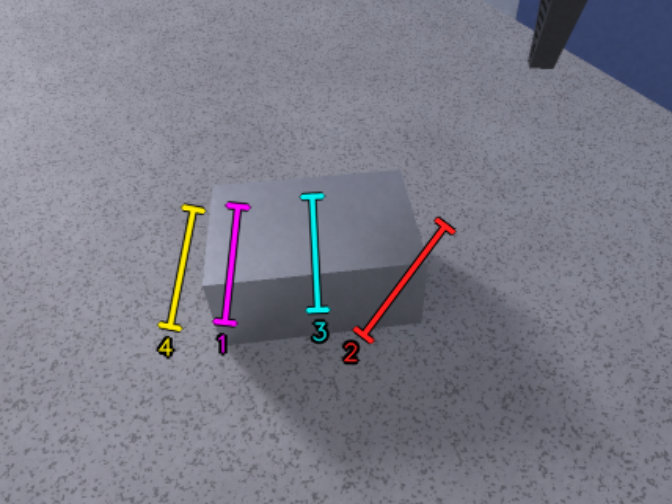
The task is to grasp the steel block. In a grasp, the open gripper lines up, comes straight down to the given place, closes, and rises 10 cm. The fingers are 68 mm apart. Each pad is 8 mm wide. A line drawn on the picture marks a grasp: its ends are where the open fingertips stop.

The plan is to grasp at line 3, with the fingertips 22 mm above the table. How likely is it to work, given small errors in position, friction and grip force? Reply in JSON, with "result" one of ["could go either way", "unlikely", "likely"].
{"result": "likely"}
